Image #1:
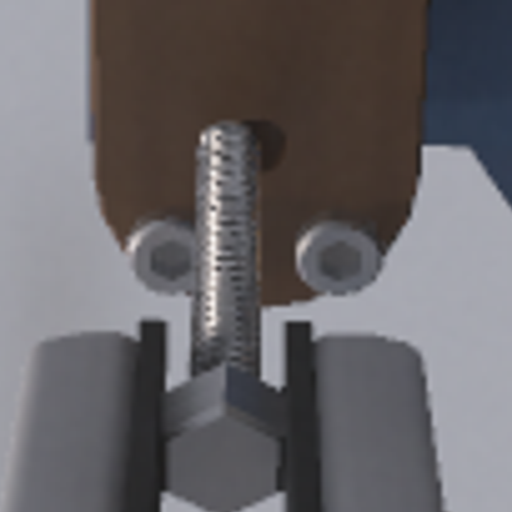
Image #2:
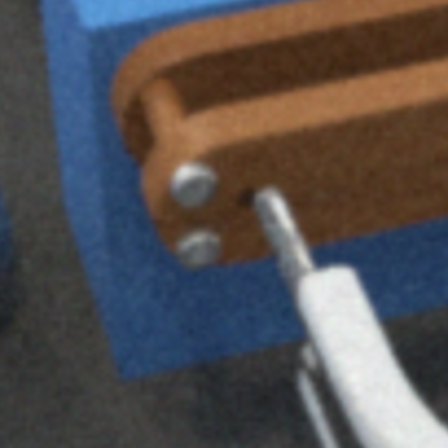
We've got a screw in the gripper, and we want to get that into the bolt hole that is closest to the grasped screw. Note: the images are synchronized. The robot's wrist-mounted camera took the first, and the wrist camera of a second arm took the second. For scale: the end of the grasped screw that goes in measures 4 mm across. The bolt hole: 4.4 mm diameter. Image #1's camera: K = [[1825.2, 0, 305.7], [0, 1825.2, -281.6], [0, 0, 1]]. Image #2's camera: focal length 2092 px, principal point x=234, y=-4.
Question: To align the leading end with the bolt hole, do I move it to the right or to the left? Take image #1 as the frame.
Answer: Right
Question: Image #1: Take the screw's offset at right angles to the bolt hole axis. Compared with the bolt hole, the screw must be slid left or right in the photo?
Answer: Right
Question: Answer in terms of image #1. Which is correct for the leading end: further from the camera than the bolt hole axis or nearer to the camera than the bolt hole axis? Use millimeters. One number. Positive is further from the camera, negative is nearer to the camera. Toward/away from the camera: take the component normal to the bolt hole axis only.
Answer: -2
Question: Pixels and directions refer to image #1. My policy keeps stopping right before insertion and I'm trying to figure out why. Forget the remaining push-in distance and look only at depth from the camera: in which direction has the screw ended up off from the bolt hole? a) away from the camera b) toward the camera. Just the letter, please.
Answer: b
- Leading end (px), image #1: x=228, y=145
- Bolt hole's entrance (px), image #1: x=255, y=146
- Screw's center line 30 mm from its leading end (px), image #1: x=223, y=460
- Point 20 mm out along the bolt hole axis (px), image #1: x=257, y=331
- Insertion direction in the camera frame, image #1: [-0.03, -0.31, 0.95]
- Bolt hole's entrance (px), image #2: x=250, y=200
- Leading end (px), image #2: x=267, y=200
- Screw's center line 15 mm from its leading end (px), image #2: x=301, y=277
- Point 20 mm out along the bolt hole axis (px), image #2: x=294, y=303
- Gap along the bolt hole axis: 3 mm
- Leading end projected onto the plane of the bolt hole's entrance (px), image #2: x=262, y=188
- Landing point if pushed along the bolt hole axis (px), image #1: x=229, y=124
